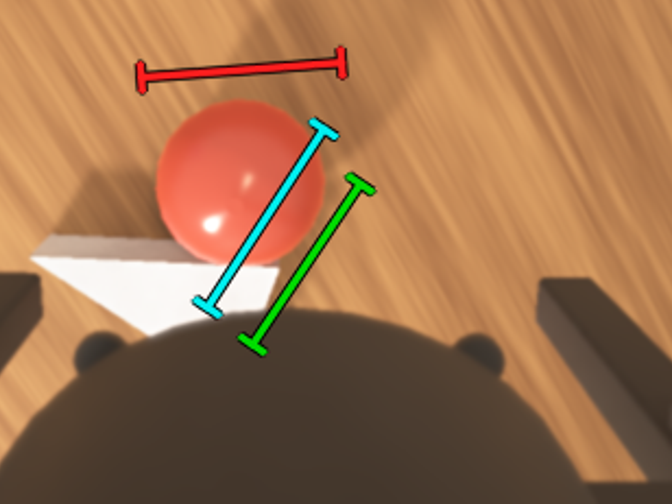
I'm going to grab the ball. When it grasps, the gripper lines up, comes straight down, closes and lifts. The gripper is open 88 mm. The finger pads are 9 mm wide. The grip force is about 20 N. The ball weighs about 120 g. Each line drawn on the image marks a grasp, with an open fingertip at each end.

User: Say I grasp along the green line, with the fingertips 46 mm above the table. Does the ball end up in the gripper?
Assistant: No
